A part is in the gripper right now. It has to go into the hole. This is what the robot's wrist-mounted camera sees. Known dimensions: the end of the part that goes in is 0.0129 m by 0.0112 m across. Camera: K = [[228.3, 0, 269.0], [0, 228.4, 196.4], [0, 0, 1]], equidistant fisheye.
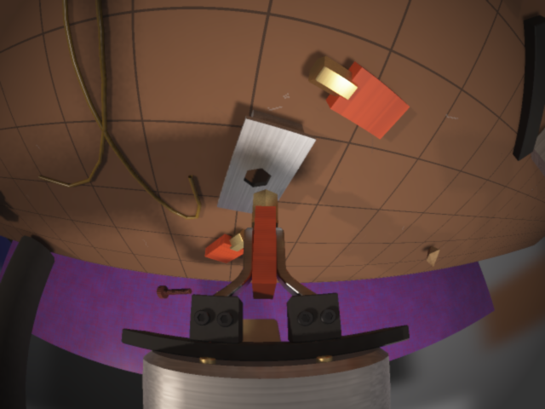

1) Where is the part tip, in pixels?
[265, 197]
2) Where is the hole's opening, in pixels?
[257, 178]
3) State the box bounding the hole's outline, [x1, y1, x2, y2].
[243, 168, 270, 187]
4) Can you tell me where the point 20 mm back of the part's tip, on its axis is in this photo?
[264, 234]
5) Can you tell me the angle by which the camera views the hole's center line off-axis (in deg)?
45°
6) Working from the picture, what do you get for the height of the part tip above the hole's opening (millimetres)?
9 mm
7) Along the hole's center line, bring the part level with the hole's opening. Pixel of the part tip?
[264, 183]
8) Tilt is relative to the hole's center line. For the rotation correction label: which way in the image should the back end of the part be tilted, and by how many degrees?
Right, 3°
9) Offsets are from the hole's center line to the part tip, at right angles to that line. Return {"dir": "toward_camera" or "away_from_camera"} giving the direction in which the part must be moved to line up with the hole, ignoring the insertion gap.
{"dir": "toward_camera"}
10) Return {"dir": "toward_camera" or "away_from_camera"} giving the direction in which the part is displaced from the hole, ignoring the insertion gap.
{"dir": "away_from_camera"}
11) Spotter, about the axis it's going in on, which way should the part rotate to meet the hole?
Clockwise
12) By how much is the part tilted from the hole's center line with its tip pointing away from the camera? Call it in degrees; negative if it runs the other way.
-1
